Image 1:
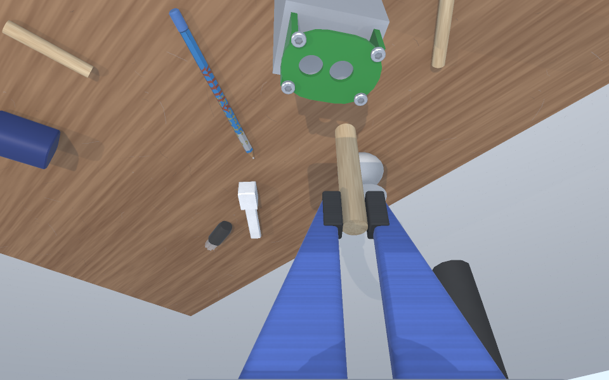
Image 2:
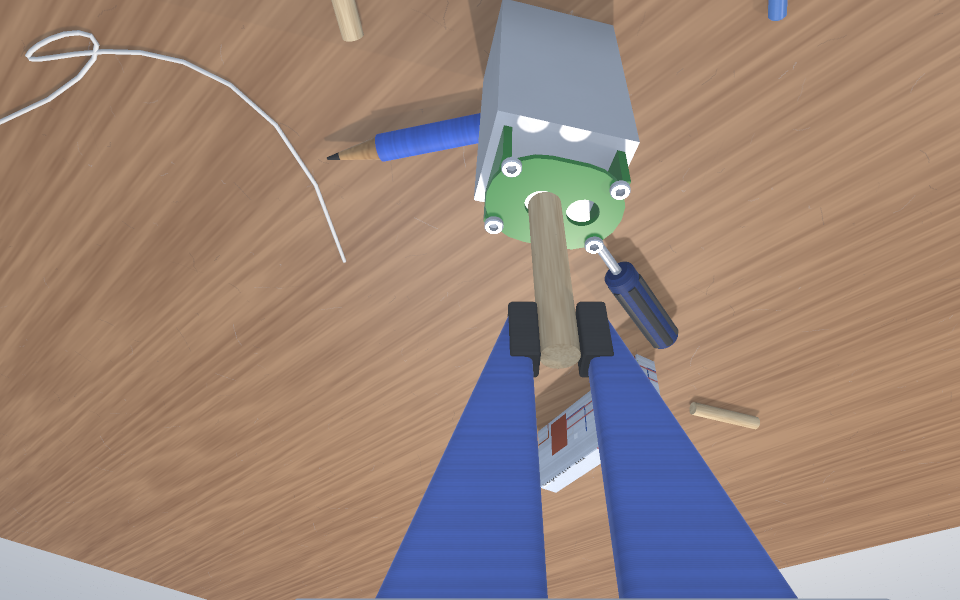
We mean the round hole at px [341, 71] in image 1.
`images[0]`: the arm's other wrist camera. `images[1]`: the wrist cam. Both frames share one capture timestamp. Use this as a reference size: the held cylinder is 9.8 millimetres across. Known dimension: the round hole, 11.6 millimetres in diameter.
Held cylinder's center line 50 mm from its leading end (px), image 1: (353, 214)
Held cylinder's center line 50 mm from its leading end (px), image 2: (557, 335)
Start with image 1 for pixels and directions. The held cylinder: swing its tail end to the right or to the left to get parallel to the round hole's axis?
Right
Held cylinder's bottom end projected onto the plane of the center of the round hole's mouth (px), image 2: (542, 160)
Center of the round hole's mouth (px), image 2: (541, 204)
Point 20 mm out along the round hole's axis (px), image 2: (542, 243)
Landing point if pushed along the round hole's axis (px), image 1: (340, 102)
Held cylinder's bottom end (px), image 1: (345, 131)
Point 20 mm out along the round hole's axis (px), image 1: (345, 96)
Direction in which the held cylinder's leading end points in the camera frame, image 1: [0.00, -0.74, 0.67]
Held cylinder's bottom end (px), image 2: (544, 205)
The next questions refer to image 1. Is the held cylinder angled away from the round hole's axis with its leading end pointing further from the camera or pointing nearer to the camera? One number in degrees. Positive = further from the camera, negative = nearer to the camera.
1
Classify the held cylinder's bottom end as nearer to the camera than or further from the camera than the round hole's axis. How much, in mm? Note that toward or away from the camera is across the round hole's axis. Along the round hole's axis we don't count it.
Further, 17.5 mm
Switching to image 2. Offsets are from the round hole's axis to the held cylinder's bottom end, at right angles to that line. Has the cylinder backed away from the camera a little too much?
No
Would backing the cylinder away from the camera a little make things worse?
No
